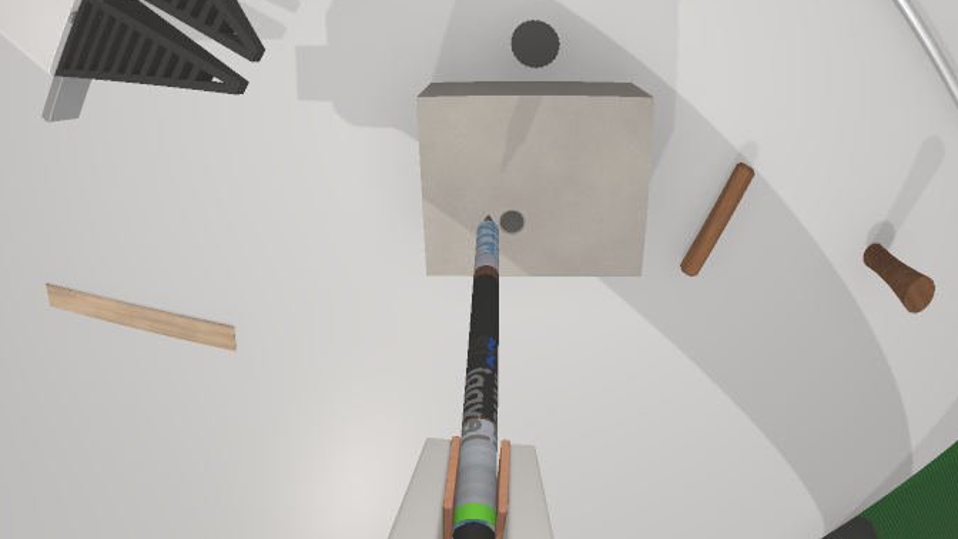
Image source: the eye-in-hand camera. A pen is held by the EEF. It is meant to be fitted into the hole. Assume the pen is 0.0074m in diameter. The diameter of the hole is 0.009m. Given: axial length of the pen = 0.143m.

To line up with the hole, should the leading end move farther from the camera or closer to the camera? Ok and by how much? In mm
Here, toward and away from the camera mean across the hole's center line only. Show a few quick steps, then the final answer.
Leading end at (488, 215), hole at (512, 222)
Gap along the axis ≈ 10.5 mm
Pushed straight in, it lands at (489, 206)
Its miss has a component of 15.3 px closer to the camera
Scale that way ≈ 2.52 px/mm
Offset = 15.3 / 2.52 = 6.1 mm
Answer: Farther, 6.1 mm
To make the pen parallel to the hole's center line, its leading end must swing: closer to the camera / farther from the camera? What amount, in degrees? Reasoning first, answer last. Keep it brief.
If it were straight, the pen would be seen about 20° from end-on
It's seen about 25° from end-on
Its tail end leans 25 - 20 = 5° farther from the camera, so its leading end points closer to the camera
Answer: Farther, 5°
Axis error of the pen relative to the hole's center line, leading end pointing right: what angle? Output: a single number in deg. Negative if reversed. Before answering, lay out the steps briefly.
Leading end at (488, 215)
50 mm back along its center line: (485, 291)
If it were straight, that would be at (481, 278)
The difference has a component of 4.2 px right
At about 3.59 px/mm, that's 4.2 / 3.59 = 1.2 mm
Its tail end leans asin(1.2 / 50) = 1° that way, so its leading end points left
Answer: -1
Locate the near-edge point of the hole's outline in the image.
(512, 211)
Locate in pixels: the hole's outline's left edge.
(500, 221)
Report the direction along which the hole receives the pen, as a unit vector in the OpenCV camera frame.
[0.09, -0.40, 0.91]
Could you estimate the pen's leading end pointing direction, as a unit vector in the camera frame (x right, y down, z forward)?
[0.07, -0.48, 0.87]
